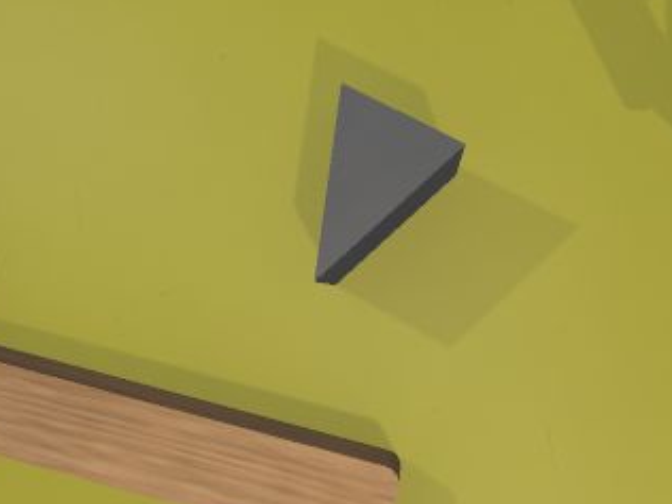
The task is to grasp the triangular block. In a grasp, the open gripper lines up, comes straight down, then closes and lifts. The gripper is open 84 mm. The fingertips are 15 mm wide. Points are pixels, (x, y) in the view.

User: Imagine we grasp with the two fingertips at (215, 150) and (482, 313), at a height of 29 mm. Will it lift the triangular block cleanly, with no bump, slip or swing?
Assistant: Yes
